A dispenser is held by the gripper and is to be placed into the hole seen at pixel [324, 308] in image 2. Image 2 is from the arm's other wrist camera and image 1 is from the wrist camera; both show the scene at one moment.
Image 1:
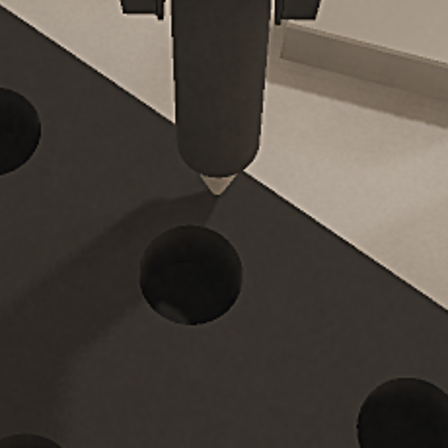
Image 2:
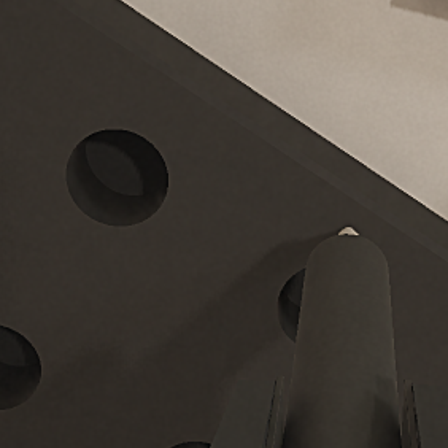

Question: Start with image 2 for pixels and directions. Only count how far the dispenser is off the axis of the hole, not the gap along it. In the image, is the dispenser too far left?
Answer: No
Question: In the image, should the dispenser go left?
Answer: Yes
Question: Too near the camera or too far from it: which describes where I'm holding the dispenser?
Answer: Too near the camera.
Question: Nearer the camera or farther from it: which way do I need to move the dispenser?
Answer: Farther from it.
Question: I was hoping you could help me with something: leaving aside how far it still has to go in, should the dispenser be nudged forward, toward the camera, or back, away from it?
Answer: back
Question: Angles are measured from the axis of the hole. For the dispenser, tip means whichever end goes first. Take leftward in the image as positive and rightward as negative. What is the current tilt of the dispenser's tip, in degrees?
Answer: -3.1°
